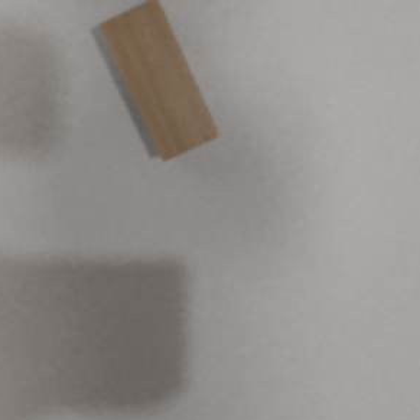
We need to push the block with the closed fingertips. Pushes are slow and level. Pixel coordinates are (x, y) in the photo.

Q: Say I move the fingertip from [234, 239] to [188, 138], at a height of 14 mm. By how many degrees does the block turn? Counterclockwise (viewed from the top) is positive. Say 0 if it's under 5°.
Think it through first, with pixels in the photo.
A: In the photo, it goes mostly up.
The center of mass is at [162, 81].
The push's line passes through the center of mass.
Pushing up, through the center of mass, slides it with almost no turn.
Answer: 0
